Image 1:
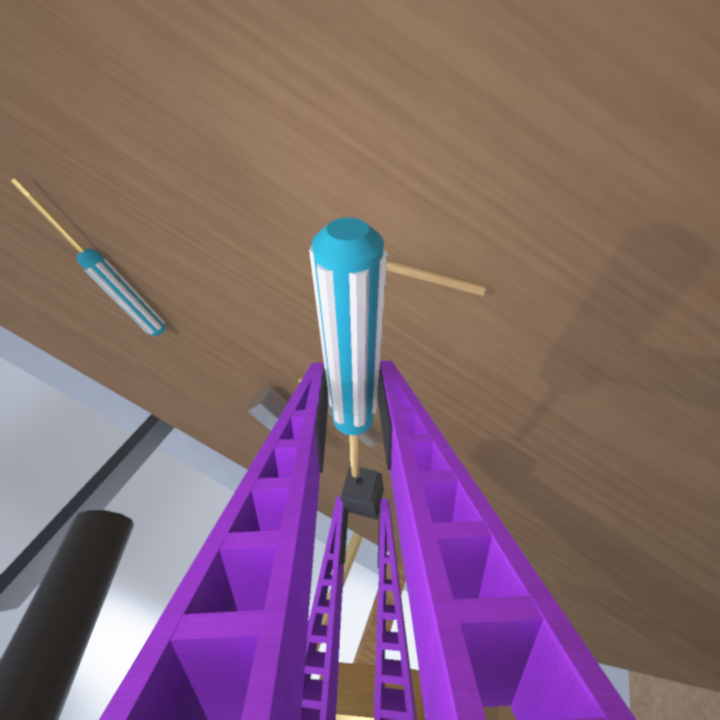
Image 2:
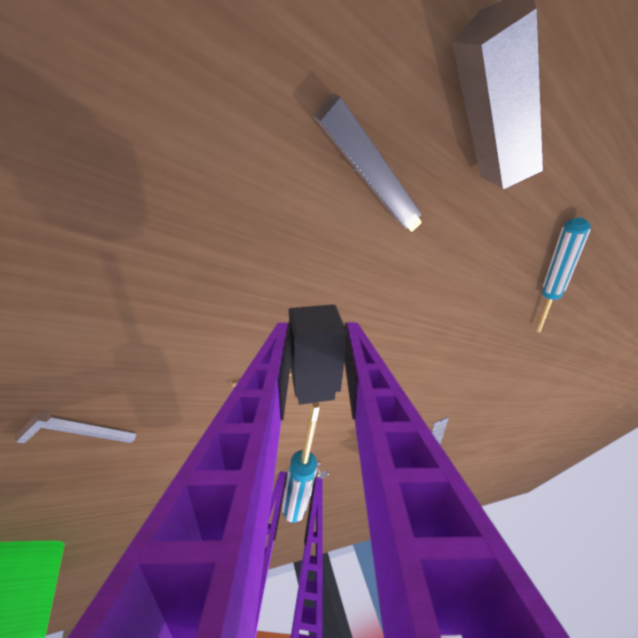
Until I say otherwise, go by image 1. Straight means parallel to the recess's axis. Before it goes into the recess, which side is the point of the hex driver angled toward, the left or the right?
It's angled toward the left.

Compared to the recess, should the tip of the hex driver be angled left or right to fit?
Right.

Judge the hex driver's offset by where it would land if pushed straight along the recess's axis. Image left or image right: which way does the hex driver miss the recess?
Image left
